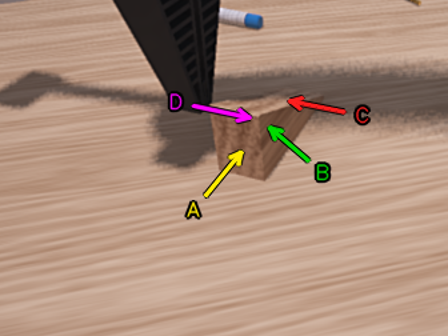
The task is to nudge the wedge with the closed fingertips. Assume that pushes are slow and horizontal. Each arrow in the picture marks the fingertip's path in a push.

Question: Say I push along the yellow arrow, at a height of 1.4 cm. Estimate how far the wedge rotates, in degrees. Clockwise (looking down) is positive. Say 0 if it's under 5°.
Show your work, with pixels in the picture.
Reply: The push goes from (206, 195) to (241, 152).
In the picture, it goes mostly up.
The center of mass is at (265, 123).
The push's line passes through the center of mass.
Pushing up, through the center of mass, slides it with almost no turn.
Answer: 0
